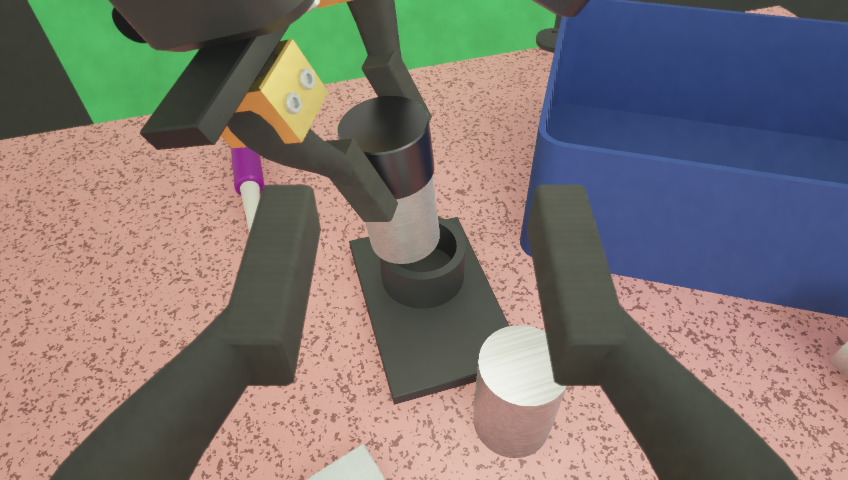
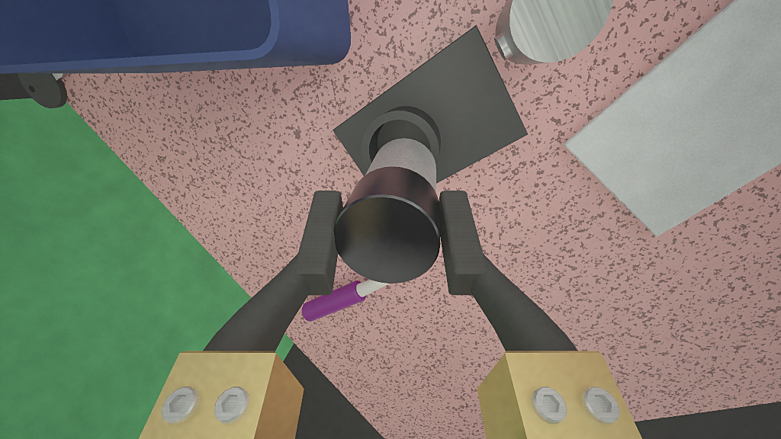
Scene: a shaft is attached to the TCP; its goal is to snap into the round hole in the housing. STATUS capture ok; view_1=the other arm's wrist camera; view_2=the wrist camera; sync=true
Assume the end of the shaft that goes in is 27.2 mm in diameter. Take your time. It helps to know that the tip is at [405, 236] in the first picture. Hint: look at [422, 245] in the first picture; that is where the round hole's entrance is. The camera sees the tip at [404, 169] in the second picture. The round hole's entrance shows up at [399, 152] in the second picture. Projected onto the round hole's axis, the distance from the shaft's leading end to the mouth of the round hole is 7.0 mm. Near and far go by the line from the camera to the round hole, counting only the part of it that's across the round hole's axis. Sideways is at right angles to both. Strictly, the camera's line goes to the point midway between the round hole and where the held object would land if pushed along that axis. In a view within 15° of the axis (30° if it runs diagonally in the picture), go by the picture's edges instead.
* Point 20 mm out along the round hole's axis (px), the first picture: [421, 209]
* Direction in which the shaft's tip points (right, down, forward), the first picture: [0.10, 0.64, 0.76]
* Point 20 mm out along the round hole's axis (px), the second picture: [390, 164]
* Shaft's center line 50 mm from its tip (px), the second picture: [388, 233]
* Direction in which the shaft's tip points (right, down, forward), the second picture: [0.13, -0.51, 0.85]
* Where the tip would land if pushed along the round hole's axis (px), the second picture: [406, 165]
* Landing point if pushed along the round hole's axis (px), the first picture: [405, 248]

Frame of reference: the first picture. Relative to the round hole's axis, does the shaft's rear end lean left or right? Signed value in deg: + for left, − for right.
5

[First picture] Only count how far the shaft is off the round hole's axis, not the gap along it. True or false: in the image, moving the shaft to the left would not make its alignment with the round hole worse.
False

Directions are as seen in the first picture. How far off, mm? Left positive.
7 mm

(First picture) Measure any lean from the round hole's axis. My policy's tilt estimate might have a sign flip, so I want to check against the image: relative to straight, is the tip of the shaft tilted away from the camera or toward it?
The tip is tilted away from the camera.
